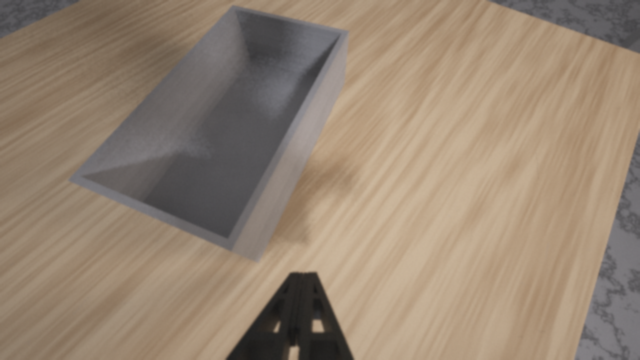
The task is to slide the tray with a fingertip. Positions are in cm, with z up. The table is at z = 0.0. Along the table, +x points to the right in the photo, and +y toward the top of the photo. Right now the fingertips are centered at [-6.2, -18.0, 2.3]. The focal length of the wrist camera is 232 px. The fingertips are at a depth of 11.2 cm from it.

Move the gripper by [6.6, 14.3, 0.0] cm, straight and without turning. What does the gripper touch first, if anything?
Nothing

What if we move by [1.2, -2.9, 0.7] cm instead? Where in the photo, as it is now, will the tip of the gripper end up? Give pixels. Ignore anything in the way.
[329, 356]

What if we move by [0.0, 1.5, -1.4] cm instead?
[306, 252]
